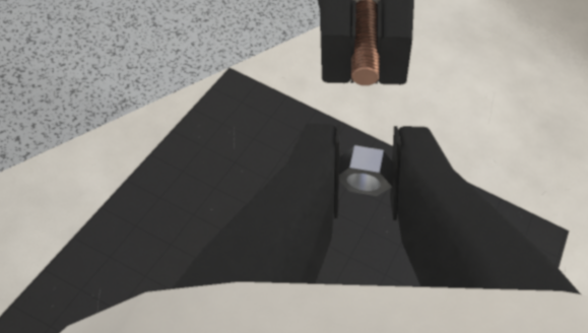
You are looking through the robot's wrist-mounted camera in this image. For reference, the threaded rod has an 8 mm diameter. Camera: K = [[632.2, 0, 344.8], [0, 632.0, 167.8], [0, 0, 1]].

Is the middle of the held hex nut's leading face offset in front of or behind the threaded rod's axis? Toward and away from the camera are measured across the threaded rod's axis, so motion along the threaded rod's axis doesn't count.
Behind
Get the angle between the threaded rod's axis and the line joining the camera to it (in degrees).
48°
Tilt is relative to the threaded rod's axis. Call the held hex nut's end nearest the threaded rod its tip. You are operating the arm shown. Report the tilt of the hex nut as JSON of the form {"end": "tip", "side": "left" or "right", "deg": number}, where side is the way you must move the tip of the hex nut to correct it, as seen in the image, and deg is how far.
{"end": "tip", "side": "left", "deg": 9}
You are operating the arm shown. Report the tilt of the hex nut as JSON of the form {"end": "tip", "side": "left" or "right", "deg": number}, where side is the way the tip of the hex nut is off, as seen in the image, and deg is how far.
{"end": "tip", "side": "right", "deg": 9}
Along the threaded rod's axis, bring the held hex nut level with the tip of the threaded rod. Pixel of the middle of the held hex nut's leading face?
(368, 81)
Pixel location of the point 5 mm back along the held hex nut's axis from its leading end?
(364, 176)
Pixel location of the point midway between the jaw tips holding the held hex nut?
(365, 161)
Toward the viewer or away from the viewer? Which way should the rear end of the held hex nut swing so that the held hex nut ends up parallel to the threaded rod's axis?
Toward
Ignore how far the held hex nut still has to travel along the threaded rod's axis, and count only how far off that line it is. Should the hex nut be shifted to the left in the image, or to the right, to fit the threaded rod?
It should be shifted to the left.
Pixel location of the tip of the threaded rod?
(365, 77)
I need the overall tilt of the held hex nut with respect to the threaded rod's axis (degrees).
10°
